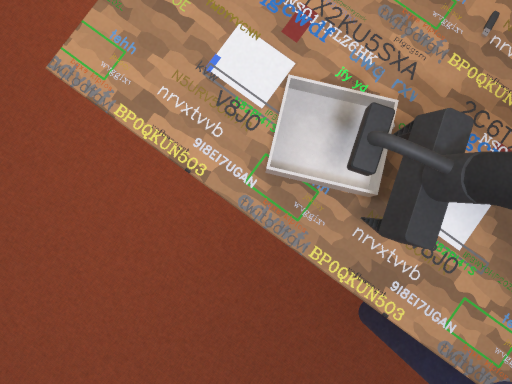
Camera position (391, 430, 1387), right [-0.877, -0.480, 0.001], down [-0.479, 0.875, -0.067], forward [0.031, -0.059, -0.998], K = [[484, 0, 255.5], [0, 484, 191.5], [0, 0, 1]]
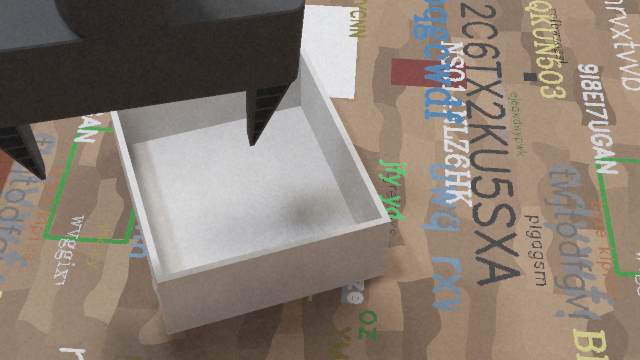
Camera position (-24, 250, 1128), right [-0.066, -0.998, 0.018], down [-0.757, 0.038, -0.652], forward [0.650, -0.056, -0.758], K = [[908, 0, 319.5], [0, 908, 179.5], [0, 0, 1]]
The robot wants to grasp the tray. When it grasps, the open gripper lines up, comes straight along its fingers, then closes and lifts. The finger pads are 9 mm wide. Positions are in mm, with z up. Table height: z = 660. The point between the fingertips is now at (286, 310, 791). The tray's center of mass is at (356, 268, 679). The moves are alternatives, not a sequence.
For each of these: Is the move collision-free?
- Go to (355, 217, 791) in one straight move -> Yes
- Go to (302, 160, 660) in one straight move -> No
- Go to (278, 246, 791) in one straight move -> Yes
